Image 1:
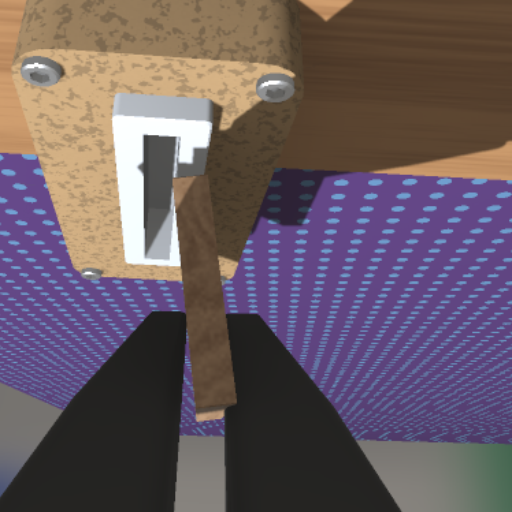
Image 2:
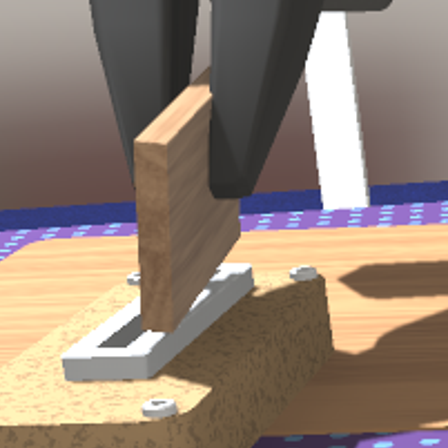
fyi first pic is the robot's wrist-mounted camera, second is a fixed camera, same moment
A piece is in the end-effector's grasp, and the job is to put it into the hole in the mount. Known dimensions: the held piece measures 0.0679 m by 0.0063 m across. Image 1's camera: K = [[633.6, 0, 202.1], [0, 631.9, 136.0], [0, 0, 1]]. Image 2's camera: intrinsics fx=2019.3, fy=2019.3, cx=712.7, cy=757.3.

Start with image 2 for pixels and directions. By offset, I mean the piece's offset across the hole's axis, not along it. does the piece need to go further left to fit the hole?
yes
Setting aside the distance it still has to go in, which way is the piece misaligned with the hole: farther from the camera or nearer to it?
Nearer
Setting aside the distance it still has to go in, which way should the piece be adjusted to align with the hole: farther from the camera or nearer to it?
Farther
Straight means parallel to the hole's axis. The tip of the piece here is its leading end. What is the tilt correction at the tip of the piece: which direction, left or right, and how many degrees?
Right, 7°
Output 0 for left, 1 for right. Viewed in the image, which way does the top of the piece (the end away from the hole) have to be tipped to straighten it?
0
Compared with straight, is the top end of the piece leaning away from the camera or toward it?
Toward
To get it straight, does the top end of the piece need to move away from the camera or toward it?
Away
